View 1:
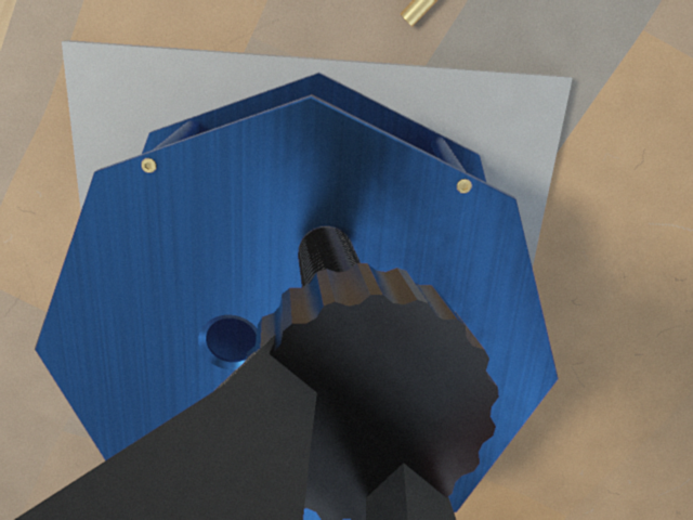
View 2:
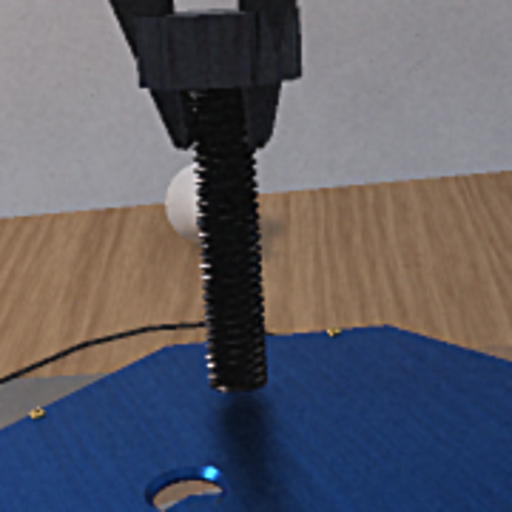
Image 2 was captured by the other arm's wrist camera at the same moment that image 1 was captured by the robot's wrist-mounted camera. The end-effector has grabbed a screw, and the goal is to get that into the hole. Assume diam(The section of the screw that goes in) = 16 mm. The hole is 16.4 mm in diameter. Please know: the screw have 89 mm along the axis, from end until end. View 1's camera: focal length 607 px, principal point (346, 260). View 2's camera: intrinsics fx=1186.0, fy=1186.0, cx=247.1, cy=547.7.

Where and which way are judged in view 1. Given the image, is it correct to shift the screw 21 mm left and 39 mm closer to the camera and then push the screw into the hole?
Not yet. That move goes the wrong way. Tilt the screw's rear end 5° left and 8° farther from the camera, pivoting on its leading end. Move the screw 21 mm left and 39 mm farther from the camera. Then push it straight in.
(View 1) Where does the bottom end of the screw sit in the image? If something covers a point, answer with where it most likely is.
(325, 251)
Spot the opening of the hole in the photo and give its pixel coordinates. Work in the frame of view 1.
(230, 343)
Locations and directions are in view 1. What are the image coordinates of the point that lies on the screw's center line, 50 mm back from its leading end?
(344, 317)
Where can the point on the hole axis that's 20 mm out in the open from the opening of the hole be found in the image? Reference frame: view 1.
(218, 380)
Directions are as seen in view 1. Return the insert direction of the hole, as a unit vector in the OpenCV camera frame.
[0.00, -0.40, 0.92]
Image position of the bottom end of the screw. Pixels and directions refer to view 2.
(238, 384)
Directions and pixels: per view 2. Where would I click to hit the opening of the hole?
(186, 489)
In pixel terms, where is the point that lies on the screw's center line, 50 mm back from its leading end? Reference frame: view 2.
(226, 187)
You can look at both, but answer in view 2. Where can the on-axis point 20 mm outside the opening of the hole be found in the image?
(174, 413)
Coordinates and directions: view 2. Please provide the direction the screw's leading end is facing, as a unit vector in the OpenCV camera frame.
[0.05, 0.90, 0.44]
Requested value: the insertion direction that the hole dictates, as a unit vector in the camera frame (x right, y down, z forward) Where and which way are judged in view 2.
[0.10, 0.81, 0.57]
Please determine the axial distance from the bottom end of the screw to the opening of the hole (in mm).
4 mm
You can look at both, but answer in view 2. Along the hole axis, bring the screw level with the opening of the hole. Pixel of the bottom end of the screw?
(240, 398)
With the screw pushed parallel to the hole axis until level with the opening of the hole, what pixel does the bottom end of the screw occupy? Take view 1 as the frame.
(325, 246)
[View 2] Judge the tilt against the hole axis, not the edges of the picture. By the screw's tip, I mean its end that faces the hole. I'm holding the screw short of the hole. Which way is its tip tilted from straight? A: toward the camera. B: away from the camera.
A
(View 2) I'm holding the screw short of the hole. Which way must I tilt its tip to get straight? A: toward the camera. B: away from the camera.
B
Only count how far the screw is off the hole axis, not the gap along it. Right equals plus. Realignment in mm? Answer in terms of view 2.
-16 mm
